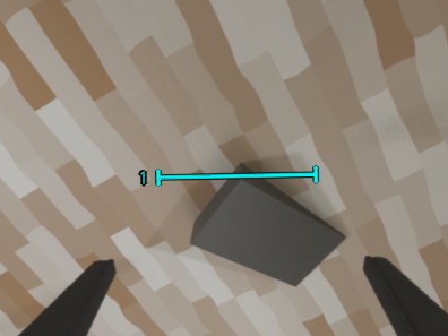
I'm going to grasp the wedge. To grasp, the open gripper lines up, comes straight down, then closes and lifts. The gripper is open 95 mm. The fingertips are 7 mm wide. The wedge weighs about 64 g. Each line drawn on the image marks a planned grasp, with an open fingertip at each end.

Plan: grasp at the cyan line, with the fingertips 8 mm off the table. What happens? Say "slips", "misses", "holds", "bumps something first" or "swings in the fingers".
slips
